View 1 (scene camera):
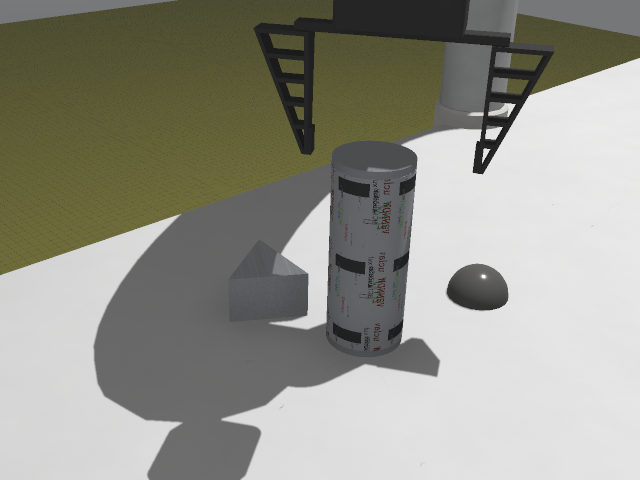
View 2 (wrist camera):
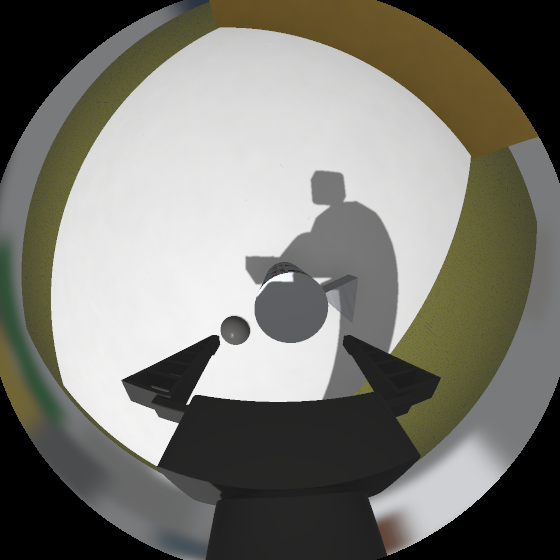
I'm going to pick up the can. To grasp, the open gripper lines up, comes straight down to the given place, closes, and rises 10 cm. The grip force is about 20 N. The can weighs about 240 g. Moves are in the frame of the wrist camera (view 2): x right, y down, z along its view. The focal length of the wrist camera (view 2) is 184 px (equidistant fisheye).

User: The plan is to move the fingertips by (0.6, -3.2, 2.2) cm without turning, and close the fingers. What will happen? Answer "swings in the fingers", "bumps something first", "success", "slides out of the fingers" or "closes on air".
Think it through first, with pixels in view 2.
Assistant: Open fingertips: (231, 300) and (342, 301)
Their height above the table: 9.1 cm
Way in: clear.
The fingers overlap it by 4.3 cm from their tips.
Width at the pads: 5.2 cm
Once gripped, the pads press on it about 5° from head-on.
Weight: about 240 g
Center of mass: (286, 290), 0.6 cm horizontally from the middle of where it's gripped
The pads can hold that.
Answer: success
